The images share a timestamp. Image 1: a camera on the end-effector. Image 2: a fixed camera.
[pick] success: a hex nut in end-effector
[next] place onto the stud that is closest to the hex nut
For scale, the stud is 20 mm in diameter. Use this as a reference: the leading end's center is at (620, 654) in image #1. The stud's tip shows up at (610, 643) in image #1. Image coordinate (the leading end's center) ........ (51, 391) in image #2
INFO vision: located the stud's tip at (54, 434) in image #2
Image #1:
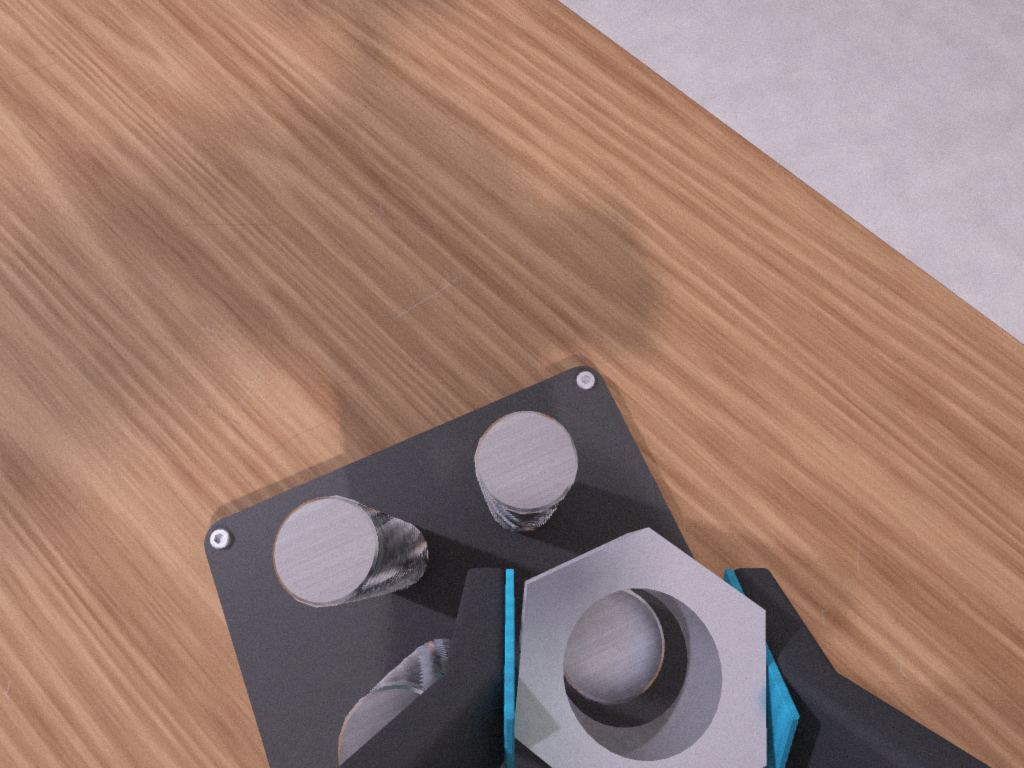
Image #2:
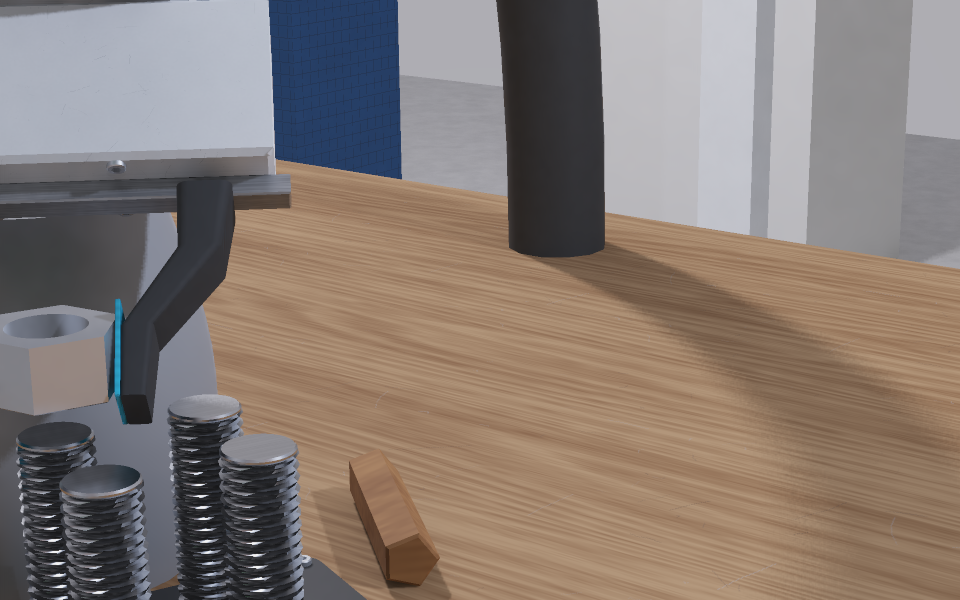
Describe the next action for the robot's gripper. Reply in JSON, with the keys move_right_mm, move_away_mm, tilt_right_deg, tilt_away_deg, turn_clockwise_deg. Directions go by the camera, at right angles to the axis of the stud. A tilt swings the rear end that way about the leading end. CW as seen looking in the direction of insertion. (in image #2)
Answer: {"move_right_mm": 0.0, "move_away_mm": -0.4, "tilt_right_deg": 0, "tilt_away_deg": 0, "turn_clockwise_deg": 0}
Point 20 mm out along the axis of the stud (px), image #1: (630, 659)
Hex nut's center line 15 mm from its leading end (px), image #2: (46, 333)
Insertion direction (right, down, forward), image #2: [0.01, 0.96, 0.28]
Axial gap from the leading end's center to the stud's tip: 11.3 mm
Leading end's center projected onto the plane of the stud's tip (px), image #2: (55, 433)
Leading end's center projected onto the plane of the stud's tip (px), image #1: (610, 645)
